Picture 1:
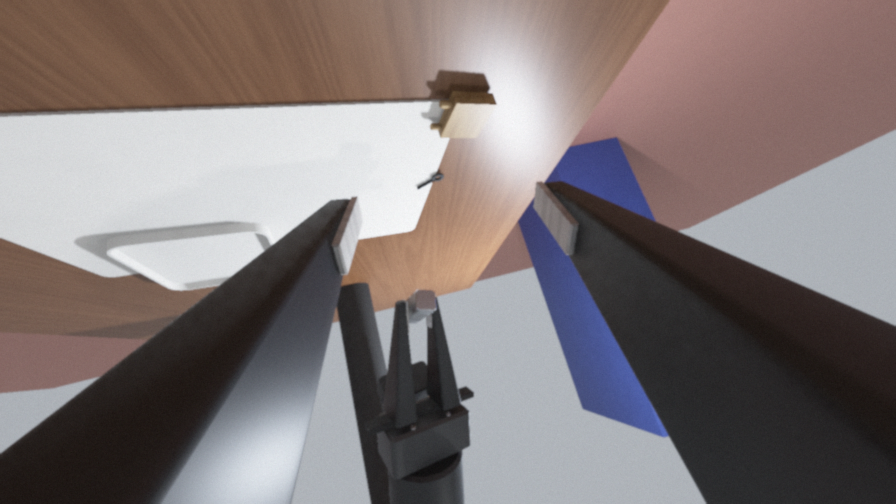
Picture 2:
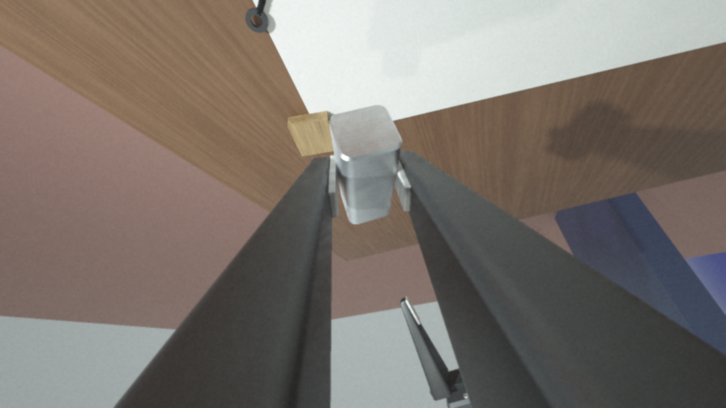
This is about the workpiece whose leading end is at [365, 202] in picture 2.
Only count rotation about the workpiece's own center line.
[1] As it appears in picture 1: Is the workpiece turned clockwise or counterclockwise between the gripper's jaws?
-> clockwise

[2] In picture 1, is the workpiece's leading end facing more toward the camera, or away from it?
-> toward
